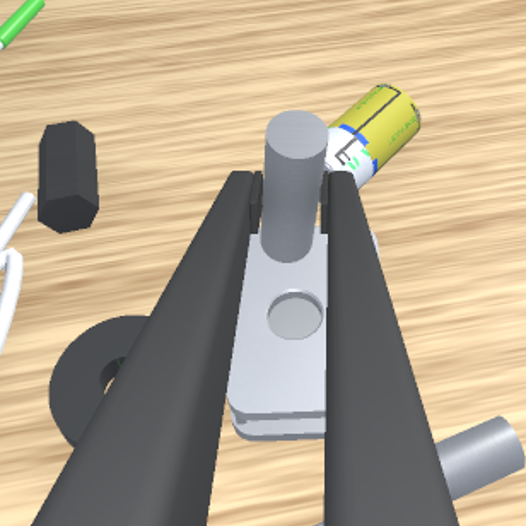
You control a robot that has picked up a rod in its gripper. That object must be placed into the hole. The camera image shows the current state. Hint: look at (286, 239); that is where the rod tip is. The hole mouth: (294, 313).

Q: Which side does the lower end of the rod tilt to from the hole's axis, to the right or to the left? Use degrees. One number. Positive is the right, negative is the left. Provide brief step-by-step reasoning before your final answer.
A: Lower end at (286, 239)
30 mm back along its center line: (292, 178)
If it were straight, that would be at (281, 167)
The difference has a component of 10.3 px to the right
At about 3.94 px/mm, that's 10.3 / 3.94 = 2.6 mm
Its back end leans asin(2.6 / 30) = 5° that way, so its lower end points to the left
Answer: -5

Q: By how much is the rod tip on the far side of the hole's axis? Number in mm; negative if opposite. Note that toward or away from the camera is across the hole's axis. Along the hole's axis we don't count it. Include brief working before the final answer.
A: Lower end at (286, 239), hole at (294, 313)
Gap along the axis ≈ 32.1 mm
Pushed straight in, it lands at (290, 302)
Its miss has a component of 10.9 px further from the camera
Scale that way ≈ 2.8 px/mm
Offset = 10.9 / 2.8 = 3.9 mm
Answer: 3.9

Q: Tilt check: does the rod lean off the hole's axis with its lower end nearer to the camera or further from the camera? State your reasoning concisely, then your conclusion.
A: Lower end at (286, 239)
30 mm back along its center line: (292, 178)
If it were straight, that would be at (281, 167)
The difference has a component of 10.4 px nearer to the camera
At about 2.9 px/mm, that's 10.4 / 2.9 = 3.6 mm
Its back end leans asin(3.6 / 30) = 7° that way, so its lower end points further from the camera
Answer: further

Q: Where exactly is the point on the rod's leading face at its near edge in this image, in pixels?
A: (287, 263)

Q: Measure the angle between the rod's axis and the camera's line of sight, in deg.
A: 31°
